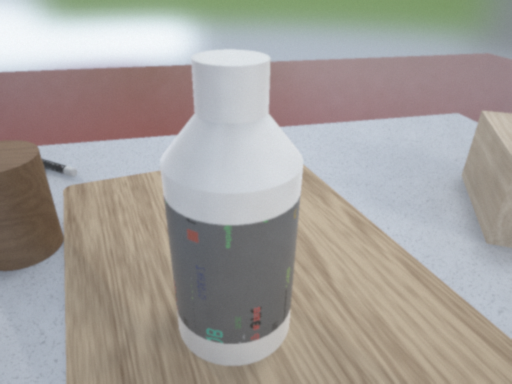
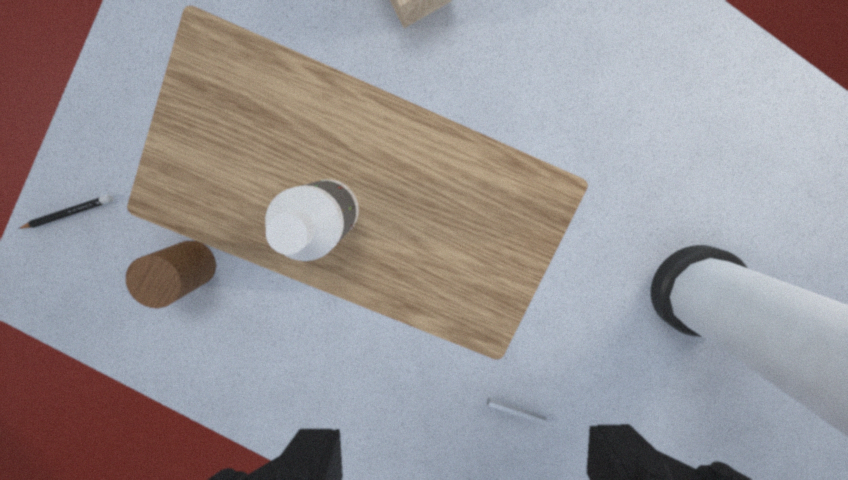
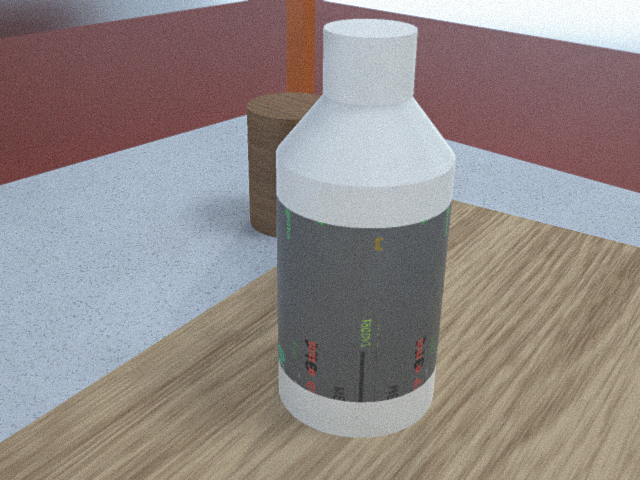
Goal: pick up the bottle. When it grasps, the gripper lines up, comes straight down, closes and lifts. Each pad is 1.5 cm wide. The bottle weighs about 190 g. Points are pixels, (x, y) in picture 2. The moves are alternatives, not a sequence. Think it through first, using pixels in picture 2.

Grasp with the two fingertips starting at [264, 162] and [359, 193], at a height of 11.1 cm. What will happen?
Way in: clear.
Between the pads: nothing. They close 1.7 cm to the side of it.
Answer: The fingers miss it, and close on air.

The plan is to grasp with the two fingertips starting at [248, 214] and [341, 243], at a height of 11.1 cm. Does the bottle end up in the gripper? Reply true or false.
Way in: clear.
The fingers overlap it by 2.0 cm from their tips.
Width at the pads: 2.7 cm
Once gripped, the pads press on it head-on.
Weight: about 190 g
Center of mass: [315, 217], 0.0 cm horizontally from the middle of where it's gripped
The pads can hold that.
Answer: true

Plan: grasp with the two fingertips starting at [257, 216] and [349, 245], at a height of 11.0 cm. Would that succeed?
Way in: clear.
The fingers overlap it by 2.1 cm from their tips.
Width at the pads: 2.9 cm
Once gripped, the pads press on it head-on.
Weight: about 190 g
Center of mass: [315, 217], 0.0 cm horizontally from the middle of where it's gripped
The pads can hold that.
Answer: Yes

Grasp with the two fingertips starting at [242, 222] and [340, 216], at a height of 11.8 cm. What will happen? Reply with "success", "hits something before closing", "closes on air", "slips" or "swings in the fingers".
Way in: clear.
The fingers overlap it by 1.3 cm from their tips.
Width at the pads: 2.7 cm
Once gripped, the pads press on it head-on.
Weight: about 190 g
Center of mass: [315, 217], 0.8 cm horizontally from the middle of where it's gripped
The pads can hold that.
Answer: success

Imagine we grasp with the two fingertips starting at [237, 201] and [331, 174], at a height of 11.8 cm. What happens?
Way in: clear.
Between the pads: nothing. They close 0.8 cm to the side of it.
Answer: The fingers miss it, and close on air.

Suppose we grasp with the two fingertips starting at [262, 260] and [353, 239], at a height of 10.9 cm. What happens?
Way in: clear.
The fingers overlap it by 2.2 cm from their tips.
They meet a corner or a slope.
That's too steep for friction to hold.
Answer: It slips out of the fingers as they lift.
